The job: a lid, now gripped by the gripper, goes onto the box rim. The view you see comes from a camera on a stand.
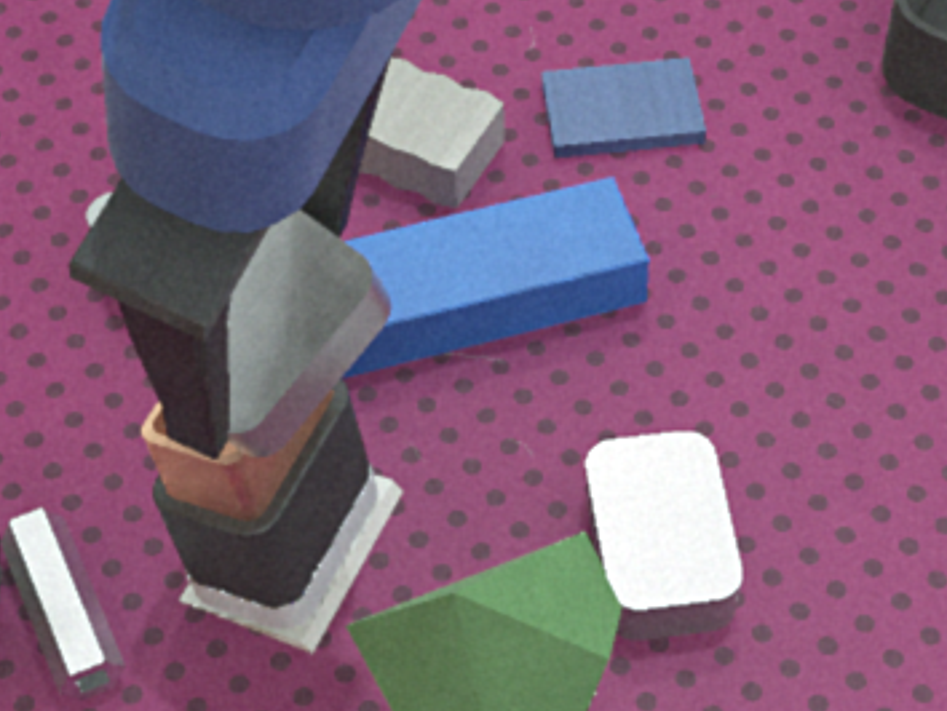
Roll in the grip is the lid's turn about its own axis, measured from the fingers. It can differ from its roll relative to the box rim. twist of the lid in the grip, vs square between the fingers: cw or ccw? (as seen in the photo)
cw

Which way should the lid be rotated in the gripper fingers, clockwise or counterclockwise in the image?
Counterclockwise

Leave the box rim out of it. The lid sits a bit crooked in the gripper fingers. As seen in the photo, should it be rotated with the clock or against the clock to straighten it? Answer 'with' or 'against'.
against

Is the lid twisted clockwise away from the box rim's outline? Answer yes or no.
Yes

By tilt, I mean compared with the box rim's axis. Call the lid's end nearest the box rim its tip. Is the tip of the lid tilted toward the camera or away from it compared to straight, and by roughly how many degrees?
Away from the camera, 15°

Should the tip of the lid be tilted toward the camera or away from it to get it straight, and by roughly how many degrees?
Toward the camera, 15°

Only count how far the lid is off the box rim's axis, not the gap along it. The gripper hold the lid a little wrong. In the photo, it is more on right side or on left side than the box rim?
Right side

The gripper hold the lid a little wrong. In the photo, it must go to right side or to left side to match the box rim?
Left side

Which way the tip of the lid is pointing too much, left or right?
It points too much to the right.

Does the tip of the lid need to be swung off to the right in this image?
No.

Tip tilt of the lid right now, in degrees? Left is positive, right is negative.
-10°
